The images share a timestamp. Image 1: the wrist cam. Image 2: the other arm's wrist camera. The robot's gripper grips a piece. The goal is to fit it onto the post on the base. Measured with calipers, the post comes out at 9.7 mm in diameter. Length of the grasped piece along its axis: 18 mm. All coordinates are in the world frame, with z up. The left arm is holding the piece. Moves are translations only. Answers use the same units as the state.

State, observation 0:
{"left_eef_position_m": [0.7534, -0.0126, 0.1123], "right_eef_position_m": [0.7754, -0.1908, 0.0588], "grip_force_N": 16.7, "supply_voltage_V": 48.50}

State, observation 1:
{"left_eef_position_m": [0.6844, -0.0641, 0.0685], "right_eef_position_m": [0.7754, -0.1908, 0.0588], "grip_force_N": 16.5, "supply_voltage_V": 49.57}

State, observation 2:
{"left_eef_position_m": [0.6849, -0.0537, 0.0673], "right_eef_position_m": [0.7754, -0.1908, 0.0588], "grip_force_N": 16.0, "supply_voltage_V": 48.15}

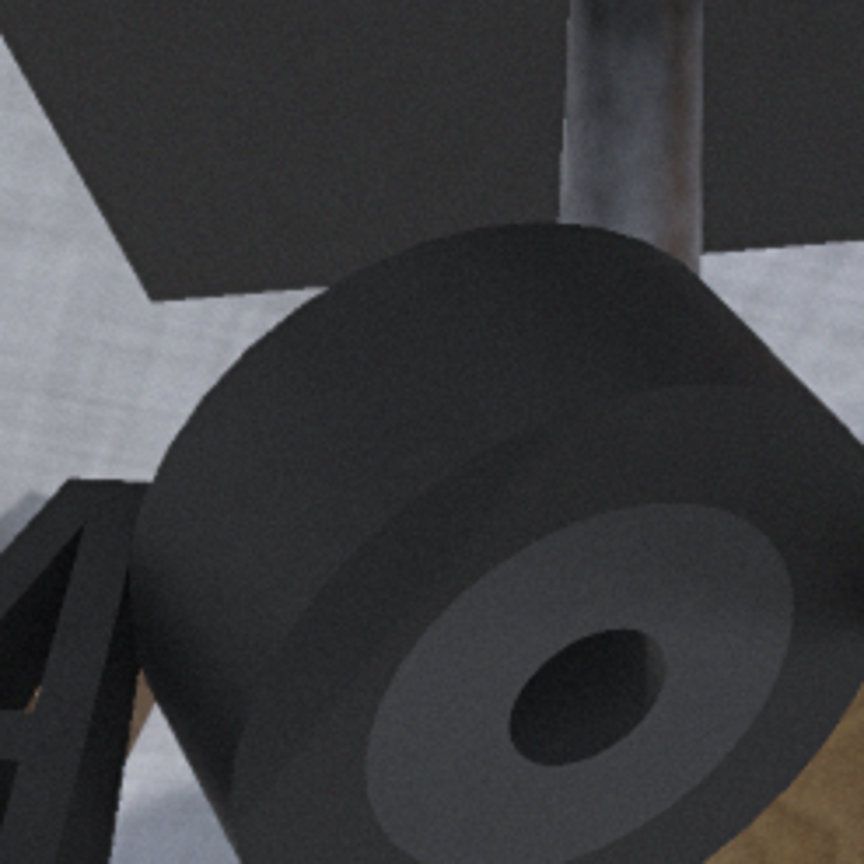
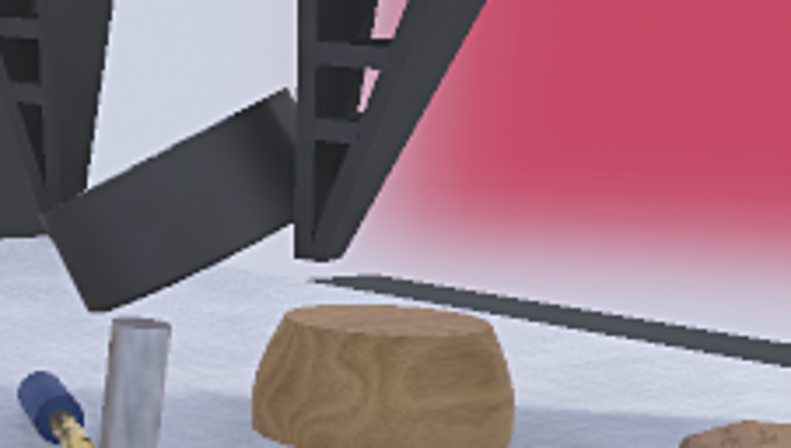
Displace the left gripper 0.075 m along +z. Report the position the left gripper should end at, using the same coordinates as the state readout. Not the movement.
[0.6849, -0.0537, 0.1423]
